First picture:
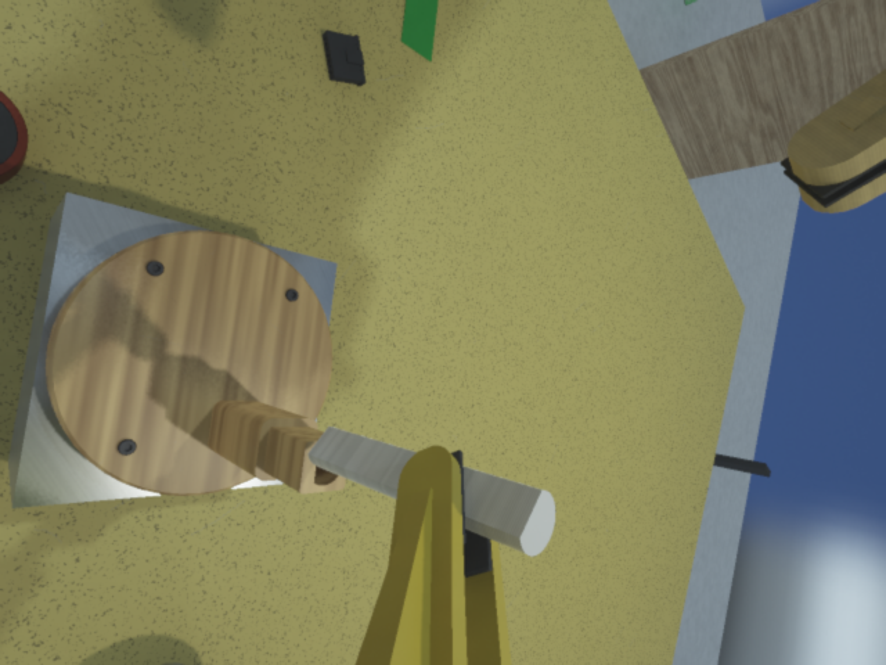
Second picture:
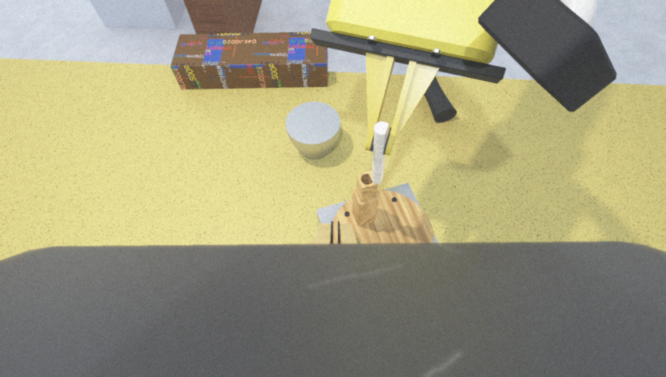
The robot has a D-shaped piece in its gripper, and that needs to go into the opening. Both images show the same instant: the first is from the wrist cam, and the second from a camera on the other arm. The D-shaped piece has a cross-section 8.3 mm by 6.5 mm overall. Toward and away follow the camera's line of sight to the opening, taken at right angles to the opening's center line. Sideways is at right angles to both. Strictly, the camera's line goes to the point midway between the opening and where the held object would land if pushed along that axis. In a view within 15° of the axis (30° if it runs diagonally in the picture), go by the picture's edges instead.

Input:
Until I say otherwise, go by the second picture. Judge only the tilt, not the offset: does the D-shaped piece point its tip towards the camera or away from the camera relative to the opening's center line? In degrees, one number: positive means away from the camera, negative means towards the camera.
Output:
+1
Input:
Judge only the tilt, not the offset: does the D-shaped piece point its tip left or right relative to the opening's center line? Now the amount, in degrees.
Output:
right, 2°
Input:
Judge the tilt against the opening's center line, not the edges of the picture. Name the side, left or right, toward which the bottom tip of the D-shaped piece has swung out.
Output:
right
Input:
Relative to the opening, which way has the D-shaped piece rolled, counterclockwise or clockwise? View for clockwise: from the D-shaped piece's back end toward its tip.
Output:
clockwise
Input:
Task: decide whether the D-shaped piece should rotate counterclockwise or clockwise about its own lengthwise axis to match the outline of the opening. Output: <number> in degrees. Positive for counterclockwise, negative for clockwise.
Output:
+37
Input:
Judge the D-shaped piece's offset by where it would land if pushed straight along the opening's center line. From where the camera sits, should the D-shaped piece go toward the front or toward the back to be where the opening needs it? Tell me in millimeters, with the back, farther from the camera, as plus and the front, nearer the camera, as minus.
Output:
+3.0 mm
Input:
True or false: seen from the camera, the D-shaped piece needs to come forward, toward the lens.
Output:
False
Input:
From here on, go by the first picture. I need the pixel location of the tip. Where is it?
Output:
[325, 446]
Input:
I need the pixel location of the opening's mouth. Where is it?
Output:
[325, 466]
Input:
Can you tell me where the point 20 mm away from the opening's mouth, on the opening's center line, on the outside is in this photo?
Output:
[378, 490]
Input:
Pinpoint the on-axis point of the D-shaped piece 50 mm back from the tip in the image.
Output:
[529, 519]
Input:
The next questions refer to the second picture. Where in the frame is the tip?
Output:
[378, 178]
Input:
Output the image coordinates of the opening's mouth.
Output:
[367, 179]
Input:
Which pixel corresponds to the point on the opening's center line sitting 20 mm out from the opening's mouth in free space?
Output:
[369, 161]
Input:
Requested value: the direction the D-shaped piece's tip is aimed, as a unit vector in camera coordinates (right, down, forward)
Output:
[0.06, 0.49, 0.87]
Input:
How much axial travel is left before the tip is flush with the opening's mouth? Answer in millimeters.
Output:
6.8 mm
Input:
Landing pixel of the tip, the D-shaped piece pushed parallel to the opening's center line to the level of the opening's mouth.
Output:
[377, 184]
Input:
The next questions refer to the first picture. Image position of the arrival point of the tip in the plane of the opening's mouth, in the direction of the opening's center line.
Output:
[309, 440]
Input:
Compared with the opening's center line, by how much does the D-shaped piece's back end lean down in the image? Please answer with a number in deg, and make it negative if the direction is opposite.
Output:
-1
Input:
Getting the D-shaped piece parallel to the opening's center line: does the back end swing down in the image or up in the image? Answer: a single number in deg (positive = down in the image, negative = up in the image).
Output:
+1
